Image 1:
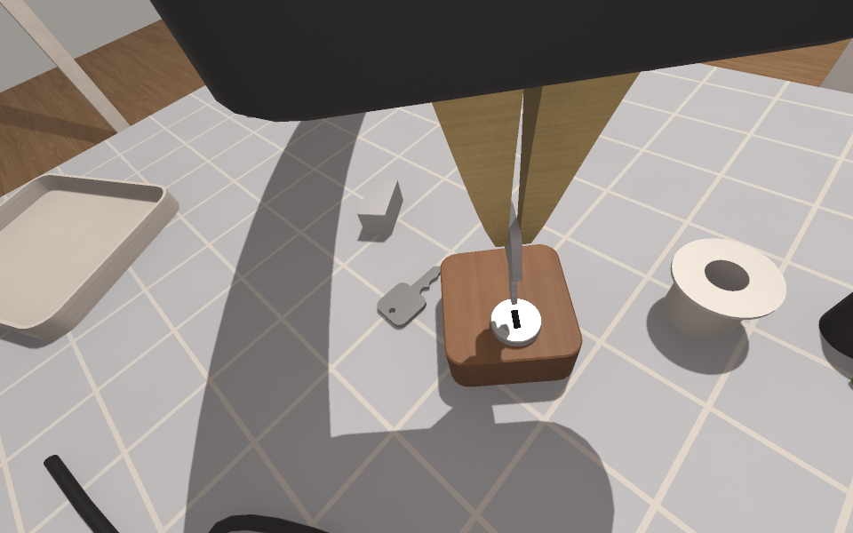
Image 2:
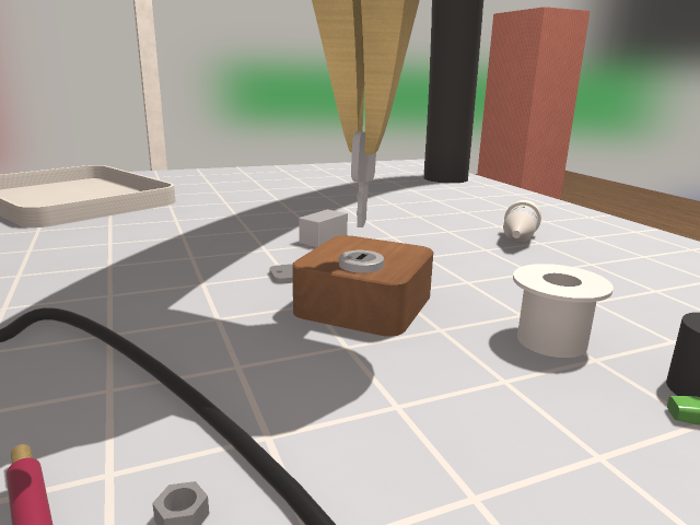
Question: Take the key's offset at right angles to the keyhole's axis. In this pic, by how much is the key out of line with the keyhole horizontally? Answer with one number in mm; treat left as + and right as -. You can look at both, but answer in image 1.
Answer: +1.1 mm
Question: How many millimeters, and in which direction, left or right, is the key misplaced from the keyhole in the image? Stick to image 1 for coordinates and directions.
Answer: 1.1 mm, left
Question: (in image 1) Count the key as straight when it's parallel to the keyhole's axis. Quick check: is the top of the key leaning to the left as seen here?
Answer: Yes.
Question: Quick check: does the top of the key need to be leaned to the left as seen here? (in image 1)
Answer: No.
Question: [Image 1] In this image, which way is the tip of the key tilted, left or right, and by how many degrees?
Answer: Right, 3 degrees
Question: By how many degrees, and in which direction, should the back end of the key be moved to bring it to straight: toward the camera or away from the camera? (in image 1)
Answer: 8°, toward the camera
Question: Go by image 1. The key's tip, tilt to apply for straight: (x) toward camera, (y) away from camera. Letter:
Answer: y
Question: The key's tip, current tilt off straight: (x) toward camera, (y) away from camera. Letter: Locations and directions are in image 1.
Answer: x
